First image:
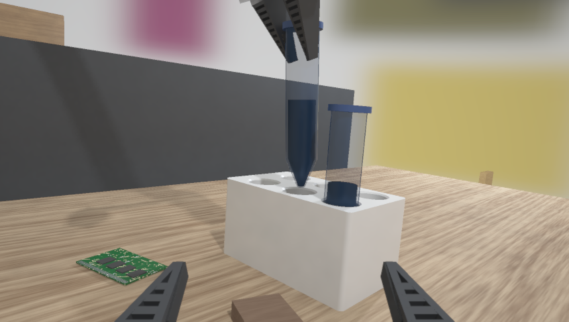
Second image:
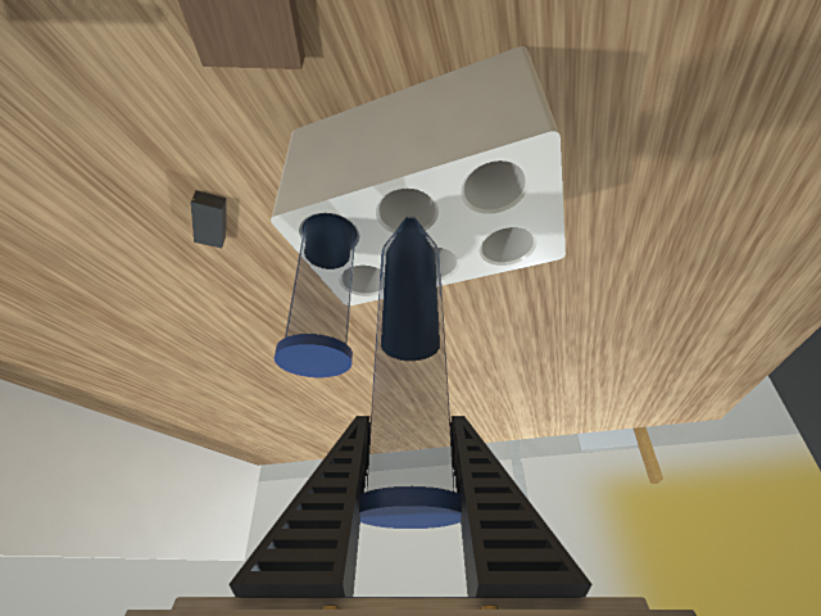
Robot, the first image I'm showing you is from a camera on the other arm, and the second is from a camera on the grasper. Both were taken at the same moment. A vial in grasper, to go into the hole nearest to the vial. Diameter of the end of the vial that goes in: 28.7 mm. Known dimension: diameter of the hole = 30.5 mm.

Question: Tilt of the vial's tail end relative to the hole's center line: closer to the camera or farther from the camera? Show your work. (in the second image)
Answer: Leading end at (410, 221)
50 mm back along its center line: (410, 293)
If it were straight, that would be at (412, 298)
The difference has a component of 5.4 px closer to the camera
At about 1.26 px/mm, that's 5.4 / 1.26 = 4.3 mm
Its tail end leans asin(4.3 / 50) = 5° that way, so its leading end points farther from the camera
Final answer: Closer
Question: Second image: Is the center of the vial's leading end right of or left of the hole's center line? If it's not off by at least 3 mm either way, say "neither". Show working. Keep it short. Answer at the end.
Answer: Leading end at (410, 221), hole at (407, 213)
Gap along the axis ≈ 3.3 mm
Pushed straight in, it lands at (410, 217)
Its miss has a component of 3.0 px right
Scale that way ≈ 1.88 px/mm
Offset = 3.0 / 1.88 = 1.6 mm
Final answer: neither
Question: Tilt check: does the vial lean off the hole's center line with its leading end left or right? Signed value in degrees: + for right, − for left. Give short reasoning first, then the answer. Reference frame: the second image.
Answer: Leading end at (410, 221)
50 mm back along its center line: (410, 293)
If it were straight, that would be at (412, 298)
The difference has a component of 1.9 px left
At about 2.18 px/mm, that's 1.9 / 2.18 = 0.9 mm
Its tail end leans asin(0.9 / 50) = 1° that way, so its leading end points right
Final answer: 1
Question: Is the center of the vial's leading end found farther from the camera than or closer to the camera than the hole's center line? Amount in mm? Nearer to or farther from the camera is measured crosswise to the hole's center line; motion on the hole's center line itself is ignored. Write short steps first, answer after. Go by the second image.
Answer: The second image: leading end at (410, 221), hole at (407, 213)
The first image: leading end at (301, 186), hole at (298, 190)
Let g be the gap along the axis, d the offset away from the second image's camera, and s the offset to the right in the second image
s ≈ 1.6 mm
In the second image it looks 4.3 mm out along the axis: 0.69 g + 0.73 d = 4.3
In the first image it looks 3.8 mm out along the axis: 0.98 g + 0.11 d + 0.18 s = 3.8
Solving: g = 3.3 mm, d = 2.8 mm
Final answer: 2.8 mm farther
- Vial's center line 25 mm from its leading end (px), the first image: (301, 159)
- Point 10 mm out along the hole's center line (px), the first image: (299, 179)
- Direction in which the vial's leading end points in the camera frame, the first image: [0.00, 0.98, 0.19]
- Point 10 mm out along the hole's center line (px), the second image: (407, 226)
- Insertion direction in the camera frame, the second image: [-0.02, -0.84, 0.55]
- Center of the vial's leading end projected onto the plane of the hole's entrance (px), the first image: (300, 190)
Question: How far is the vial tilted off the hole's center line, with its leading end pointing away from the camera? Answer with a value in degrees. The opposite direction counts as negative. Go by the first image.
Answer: 3
